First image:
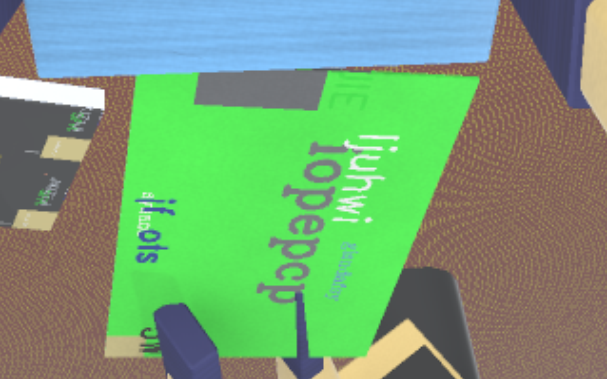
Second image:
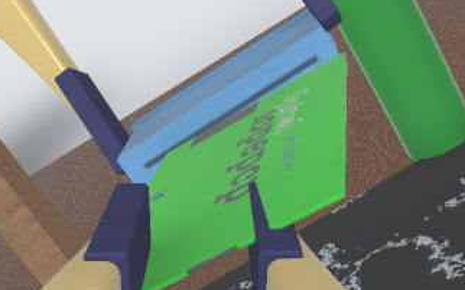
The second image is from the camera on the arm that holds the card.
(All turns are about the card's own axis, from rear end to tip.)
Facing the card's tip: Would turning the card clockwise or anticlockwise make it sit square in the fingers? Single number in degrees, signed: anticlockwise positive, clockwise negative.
32

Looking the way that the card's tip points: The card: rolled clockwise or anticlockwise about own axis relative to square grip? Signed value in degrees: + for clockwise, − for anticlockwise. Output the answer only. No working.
-32
